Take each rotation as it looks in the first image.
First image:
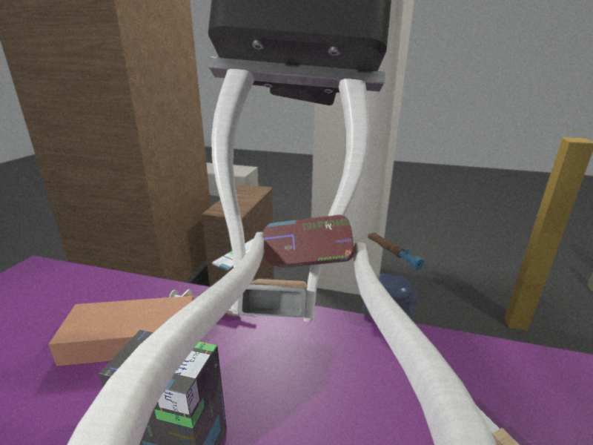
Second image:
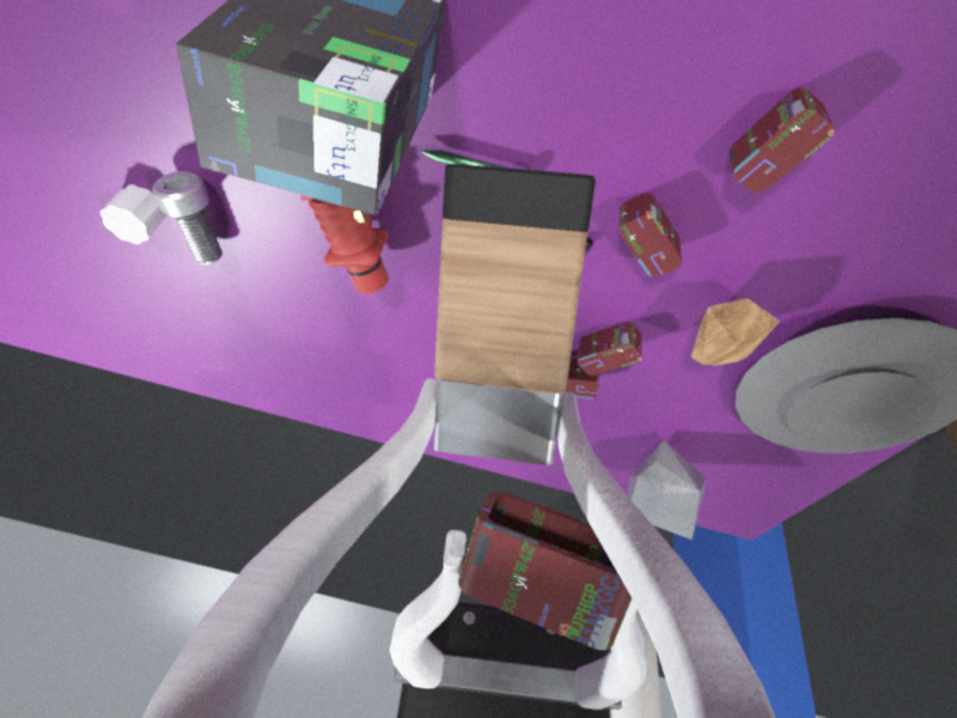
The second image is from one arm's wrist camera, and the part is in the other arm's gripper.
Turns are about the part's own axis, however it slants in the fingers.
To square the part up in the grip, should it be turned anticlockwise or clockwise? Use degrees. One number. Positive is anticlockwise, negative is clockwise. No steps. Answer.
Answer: -11
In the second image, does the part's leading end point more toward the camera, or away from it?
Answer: toward
